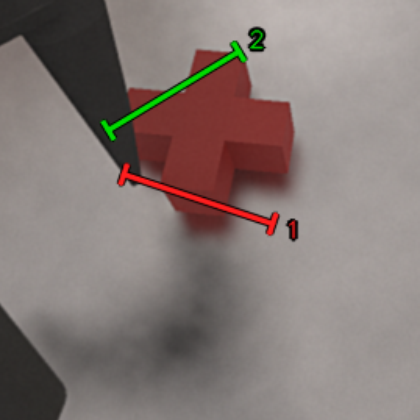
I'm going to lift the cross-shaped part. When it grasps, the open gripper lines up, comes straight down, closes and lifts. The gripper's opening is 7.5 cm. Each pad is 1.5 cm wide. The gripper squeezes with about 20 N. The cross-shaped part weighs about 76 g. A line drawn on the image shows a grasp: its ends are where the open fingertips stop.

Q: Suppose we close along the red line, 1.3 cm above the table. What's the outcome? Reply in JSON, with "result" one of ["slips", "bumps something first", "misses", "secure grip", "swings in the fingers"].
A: {"result": "secure grip"}
